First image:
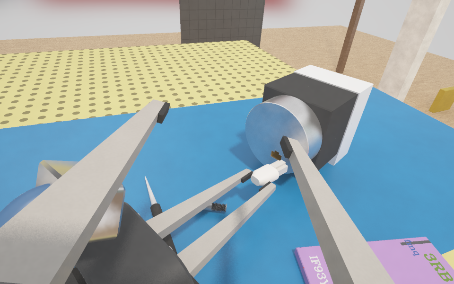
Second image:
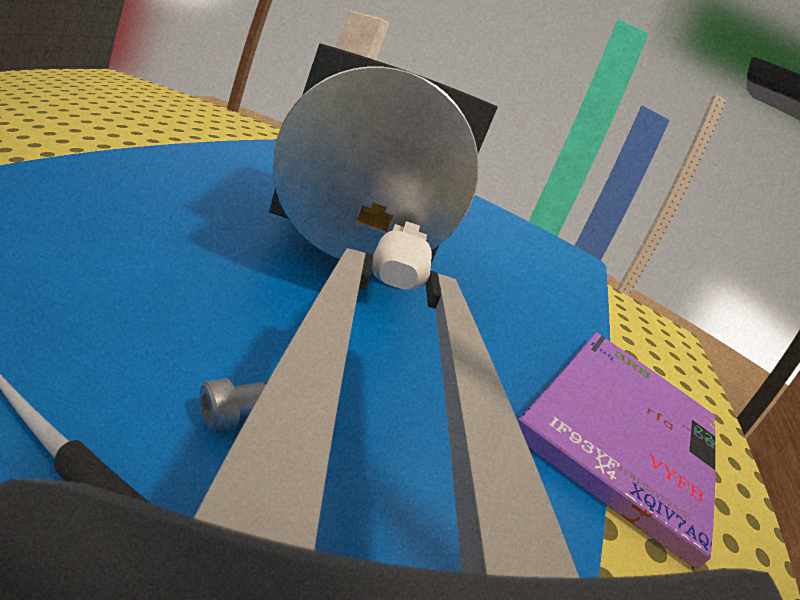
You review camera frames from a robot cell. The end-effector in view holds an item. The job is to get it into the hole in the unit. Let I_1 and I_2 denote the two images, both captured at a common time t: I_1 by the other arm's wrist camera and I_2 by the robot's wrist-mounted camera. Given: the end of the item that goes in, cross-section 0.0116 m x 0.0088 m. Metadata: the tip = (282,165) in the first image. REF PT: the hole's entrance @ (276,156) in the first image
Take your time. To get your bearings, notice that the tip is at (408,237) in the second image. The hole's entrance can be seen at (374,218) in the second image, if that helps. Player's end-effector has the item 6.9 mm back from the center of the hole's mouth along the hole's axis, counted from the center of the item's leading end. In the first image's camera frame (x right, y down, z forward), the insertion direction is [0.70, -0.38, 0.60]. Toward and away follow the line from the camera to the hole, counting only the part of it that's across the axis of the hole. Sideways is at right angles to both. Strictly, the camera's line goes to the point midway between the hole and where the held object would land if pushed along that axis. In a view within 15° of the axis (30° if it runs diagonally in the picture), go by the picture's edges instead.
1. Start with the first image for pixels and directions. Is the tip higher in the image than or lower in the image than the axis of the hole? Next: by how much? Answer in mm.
lower, 11.1 mm

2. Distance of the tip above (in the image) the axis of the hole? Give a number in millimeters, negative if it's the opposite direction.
-11.1

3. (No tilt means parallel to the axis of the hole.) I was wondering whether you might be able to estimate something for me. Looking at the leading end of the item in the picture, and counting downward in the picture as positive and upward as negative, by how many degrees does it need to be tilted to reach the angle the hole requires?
-6°

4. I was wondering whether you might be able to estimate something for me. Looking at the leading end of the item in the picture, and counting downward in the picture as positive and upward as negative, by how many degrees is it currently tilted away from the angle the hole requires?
+6°

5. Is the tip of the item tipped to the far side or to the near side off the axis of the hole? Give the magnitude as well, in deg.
near side, 1°

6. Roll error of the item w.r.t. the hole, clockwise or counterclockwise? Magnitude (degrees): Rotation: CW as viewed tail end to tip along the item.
counterclockwise, 3°

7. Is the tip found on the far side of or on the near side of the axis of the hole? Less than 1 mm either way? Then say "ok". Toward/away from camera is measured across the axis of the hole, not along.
near side

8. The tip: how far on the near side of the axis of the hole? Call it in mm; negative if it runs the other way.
6.5

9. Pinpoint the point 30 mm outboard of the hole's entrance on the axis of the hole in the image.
(256,169)

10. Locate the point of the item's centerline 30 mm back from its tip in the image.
(260,177)

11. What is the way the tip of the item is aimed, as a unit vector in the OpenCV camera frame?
[0.77, -0.30, 0.57]

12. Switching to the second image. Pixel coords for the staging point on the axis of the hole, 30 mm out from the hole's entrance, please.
(369,249)

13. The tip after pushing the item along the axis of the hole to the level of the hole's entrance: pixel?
(408,231)

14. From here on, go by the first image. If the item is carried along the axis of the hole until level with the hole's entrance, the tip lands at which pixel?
(287,162)

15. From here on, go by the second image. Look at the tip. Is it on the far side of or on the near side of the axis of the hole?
far side
